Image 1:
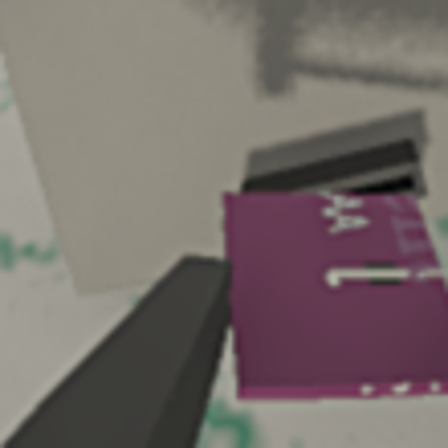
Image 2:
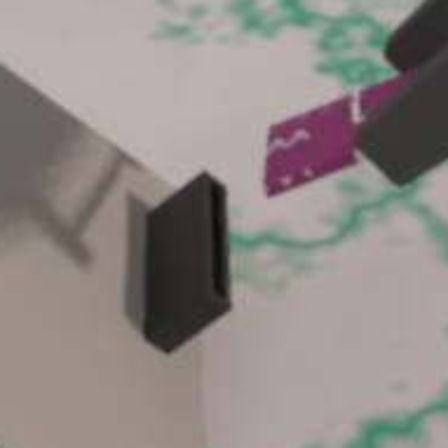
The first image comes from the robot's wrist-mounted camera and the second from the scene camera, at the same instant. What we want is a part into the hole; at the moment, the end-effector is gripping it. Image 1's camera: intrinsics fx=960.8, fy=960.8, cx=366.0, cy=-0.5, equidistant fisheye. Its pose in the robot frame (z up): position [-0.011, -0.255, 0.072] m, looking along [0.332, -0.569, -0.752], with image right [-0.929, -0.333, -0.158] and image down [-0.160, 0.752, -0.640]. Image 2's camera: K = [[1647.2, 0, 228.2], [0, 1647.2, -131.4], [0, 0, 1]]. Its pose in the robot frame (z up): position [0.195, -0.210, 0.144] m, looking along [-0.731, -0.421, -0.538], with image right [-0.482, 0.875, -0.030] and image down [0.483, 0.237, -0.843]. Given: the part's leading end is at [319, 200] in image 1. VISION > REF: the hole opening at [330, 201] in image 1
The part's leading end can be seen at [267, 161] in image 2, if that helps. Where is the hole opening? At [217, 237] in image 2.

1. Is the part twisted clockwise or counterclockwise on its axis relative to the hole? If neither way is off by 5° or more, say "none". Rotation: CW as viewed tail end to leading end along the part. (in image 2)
Clockwise
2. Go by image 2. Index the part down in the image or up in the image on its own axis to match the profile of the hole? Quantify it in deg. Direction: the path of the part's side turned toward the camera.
Down, 20°
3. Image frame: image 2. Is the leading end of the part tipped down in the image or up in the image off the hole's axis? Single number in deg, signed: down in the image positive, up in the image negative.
-15
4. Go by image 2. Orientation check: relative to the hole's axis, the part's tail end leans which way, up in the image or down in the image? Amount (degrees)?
Down, 15°
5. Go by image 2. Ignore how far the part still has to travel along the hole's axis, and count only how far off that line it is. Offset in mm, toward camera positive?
3.1 mm
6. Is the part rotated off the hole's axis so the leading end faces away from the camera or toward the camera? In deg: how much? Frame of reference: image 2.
Toward, 15°
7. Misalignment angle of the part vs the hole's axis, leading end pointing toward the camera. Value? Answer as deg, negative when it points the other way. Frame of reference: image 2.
15
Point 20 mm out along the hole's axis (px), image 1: [329, 251]
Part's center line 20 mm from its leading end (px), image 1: [343, 310]
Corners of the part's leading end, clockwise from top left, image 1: [221, 191], [415, 193], [412, 207], [221, 204]
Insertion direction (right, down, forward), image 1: [-0.03, -0.10, 0.99]
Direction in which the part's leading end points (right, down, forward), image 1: [-0.17, -0.42, 0.89]
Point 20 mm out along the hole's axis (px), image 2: [309, 169]
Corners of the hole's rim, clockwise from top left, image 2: [209, 179], [220, 187], [225, 299], [213, 291]
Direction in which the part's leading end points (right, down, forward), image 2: [-0.91, 0.39, 0.14]
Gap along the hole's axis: 16.6 mm
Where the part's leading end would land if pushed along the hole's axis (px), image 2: [191, 218]
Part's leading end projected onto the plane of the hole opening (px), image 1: [321, 164]
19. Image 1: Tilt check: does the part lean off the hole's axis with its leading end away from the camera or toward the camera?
Toward
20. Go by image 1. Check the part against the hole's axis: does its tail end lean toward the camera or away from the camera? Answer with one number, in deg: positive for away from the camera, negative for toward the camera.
19
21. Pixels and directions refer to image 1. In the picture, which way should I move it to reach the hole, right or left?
right
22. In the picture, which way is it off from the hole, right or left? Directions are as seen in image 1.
left
